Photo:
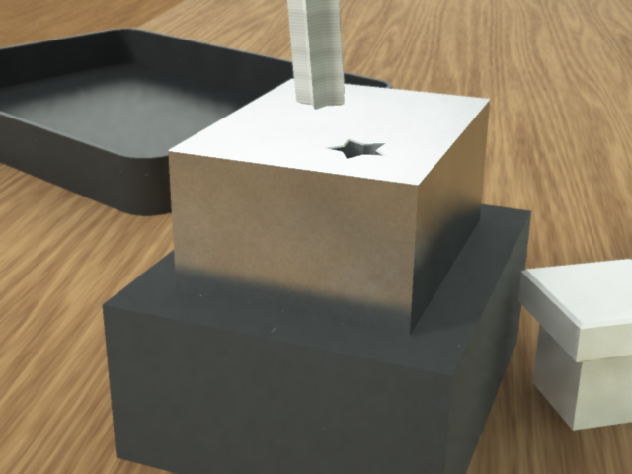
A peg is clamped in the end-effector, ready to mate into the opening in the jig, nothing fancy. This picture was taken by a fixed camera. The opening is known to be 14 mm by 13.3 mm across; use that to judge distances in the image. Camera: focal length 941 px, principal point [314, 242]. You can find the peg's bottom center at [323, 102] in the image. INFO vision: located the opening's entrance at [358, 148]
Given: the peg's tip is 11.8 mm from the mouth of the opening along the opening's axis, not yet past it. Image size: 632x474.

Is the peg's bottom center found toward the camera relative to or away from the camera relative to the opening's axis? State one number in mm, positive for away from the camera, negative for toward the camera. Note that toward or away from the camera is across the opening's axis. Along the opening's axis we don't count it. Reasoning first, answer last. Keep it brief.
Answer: Bottom at [323, 102], opening at [358, 148]
Gap along the axis ≈ 11.8 mm
Pushed straight in, it lands at [322, 153]
Its miss has a component of 4.8 px toward the camera
Scale that way ≈ 1.36 px/mm
Offset = 4.8 / 1.36 = 3.5 mm
=> -3.5
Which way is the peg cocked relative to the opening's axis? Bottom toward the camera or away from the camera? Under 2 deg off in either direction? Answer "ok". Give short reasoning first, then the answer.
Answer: If it were straight, the peg would be seen about 75° from end-on
It's seen about 71° from end-on
Its top leans 75 - 71 = 4° toward the camera, so its bottom points away from the camera
=> Away
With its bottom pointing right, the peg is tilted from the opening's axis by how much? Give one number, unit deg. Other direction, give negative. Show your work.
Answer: Bottom at [323, 102]
20 mm back along its center line: [316, 12]
If it were straight, that would be at [324, 11]
The difference has a component of 7.5 px left
At about 4.69 px/mm, that's 7.5 / 4.69 = 1.6 mm
Its top leans asin(1.6 / 20) = 5° that way, so its bottom points right
=> 5
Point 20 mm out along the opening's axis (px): [360, 62]
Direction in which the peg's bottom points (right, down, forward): [0.07, 0.88, 0.46]
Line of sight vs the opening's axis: 72 deg
